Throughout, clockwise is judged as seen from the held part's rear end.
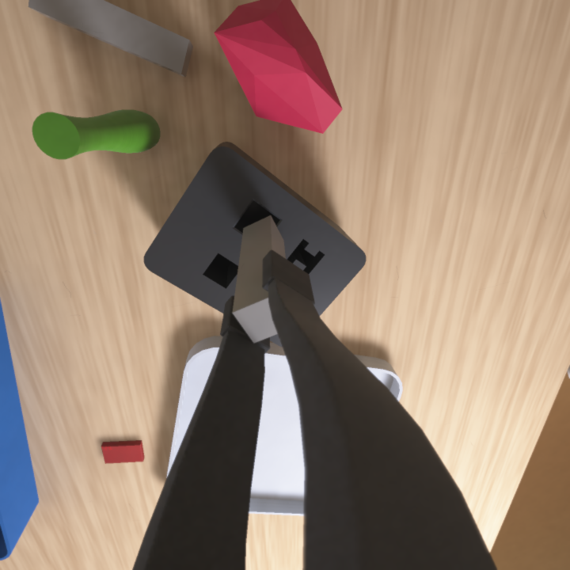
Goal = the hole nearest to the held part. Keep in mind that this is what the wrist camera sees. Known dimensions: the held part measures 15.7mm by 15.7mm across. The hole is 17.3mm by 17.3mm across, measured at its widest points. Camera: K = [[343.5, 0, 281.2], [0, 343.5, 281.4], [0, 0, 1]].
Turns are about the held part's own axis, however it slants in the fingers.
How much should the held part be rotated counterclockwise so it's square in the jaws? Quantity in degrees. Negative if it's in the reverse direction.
26.4
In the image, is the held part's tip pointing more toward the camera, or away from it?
away
